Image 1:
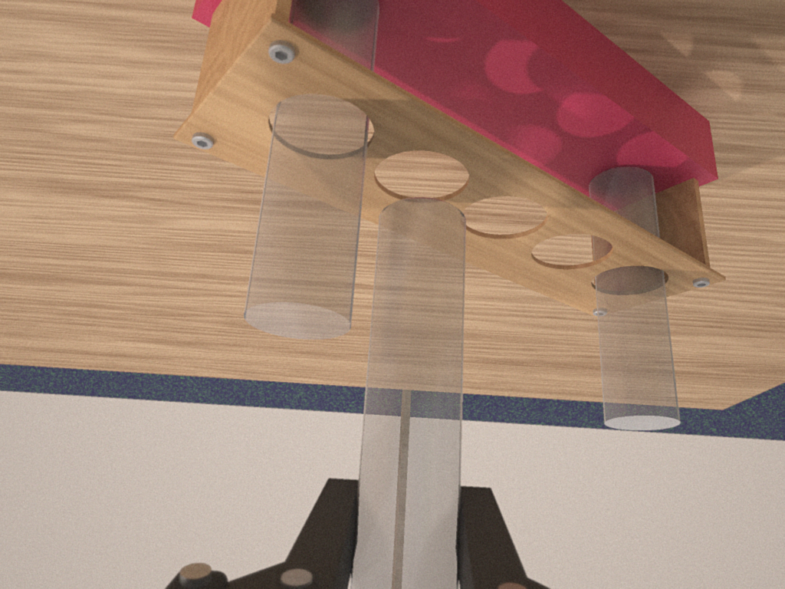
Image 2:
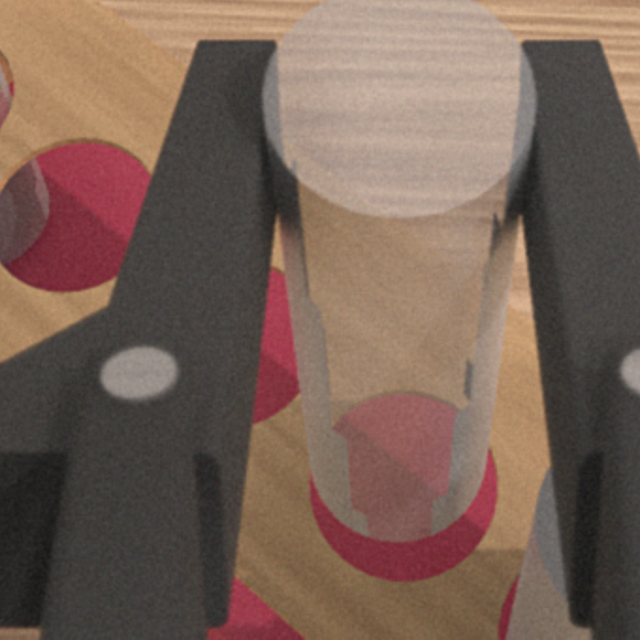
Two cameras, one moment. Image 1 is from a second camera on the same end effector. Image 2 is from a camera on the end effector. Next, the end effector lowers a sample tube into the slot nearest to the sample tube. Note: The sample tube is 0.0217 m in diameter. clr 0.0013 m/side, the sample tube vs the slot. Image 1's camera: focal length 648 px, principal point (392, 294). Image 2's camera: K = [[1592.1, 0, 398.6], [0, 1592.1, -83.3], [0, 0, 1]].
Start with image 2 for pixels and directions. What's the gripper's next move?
It's lined up and straight, so guide it straight in.
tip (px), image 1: (422, 217)
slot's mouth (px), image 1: (421, 178)
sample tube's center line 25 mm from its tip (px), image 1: (417, 310)
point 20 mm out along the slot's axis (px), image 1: (418, 248)
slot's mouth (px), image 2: (403, 482)
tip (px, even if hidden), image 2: (397, 453)
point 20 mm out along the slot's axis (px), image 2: (404, 429)
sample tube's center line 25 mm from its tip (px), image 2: (398, 378)
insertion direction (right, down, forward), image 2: [0.00, 0.60, 0.80]
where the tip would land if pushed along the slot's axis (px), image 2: (397, 482)
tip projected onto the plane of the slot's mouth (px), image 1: (424, 178)
